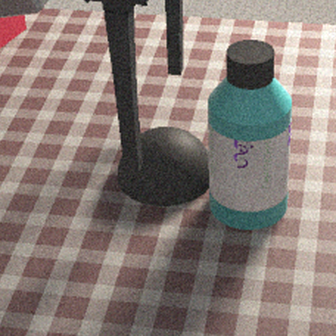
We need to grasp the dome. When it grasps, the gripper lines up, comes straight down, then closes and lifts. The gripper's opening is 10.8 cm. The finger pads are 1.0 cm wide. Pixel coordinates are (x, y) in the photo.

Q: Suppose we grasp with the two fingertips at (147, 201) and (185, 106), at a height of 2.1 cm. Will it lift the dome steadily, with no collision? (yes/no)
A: no
